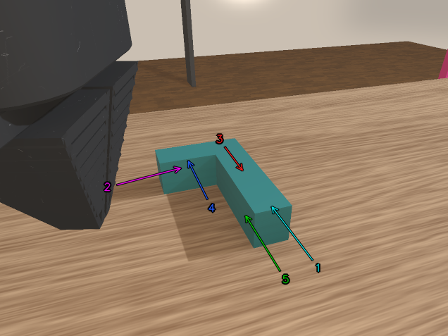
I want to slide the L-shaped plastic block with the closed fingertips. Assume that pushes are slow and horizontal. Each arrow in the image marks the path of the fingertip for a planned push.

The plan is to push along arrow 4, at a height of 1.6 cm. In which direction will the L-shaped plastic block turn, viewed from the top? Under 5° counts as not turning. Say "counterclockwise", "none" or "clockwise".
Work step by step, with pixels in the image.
The push goes from [207, 199] to [188, 161].
In the image, it goes mostly up.
The center of mass is at [225, 179]. Projected to the push's height, it's at [225, 173].
The push's line passes left of the center of mass.
Pushing up, left of the center of mass, turns it clockwise.
Answer: clockwise
